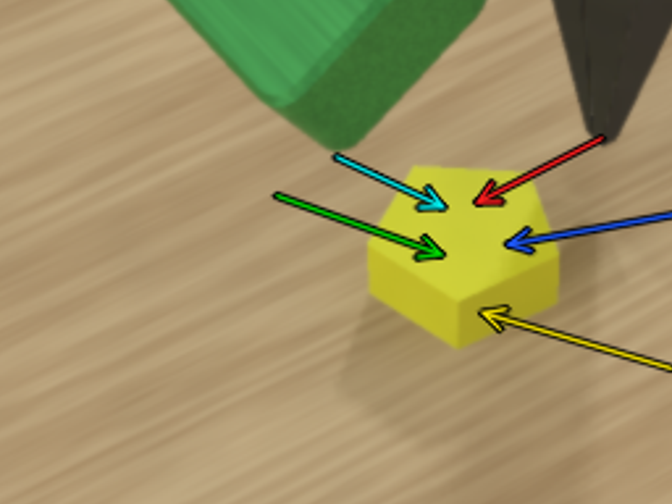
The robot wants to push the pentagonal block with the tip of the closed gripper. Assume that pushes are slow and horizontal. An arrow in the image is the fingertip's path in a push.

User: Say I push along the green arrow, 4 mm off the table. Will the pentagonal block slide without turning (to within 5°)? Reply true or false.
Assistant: true
